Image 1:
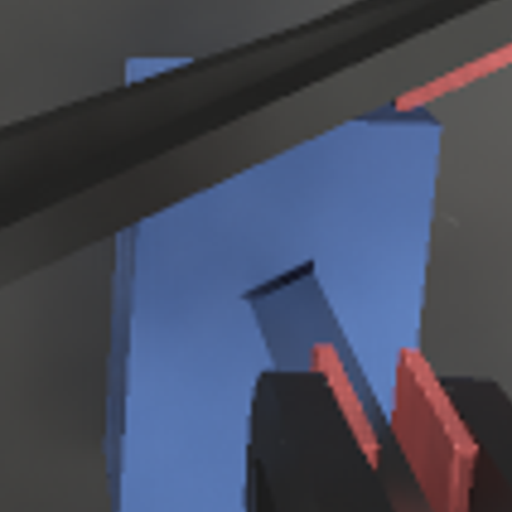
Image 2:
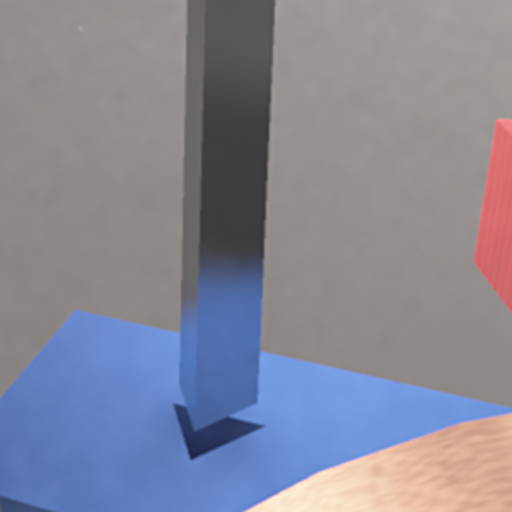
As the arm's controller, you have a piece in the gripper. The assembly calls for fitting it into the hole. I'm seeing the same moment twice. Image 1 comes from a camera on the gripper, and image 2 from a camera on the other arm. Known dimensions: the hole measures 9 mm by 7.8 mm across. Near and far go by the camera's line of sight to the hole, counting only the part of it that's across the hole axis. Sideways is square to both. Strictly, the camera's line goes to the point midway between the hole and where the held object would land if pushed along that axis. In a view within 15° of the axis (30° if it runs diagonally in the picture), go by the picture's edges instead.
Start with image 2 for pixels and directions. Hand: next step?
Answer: It's lined up and straight, so guide it straight in.
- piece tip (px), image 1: (290, 304)
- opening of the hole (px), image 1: (287, 297)
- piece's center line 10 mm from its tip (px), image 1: (303, 335)
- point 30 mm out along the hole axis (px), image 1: (330, 396)
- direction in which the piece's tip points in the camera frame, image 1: [0.01, -0.32, 0.95]
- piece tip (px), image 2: (210, 405)
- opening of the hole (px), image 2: (209, 429)
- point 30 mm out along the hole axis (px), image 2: (218, 124)
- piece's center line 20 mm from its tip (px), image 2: (216, 205)
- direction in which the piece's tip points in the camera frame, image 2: [0.04, 0.93, 0.37]
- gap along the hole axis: 0.0025 m
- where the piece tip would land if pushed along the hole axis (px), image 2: (209, 429)
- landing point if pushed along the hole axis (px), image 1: (287, 297)
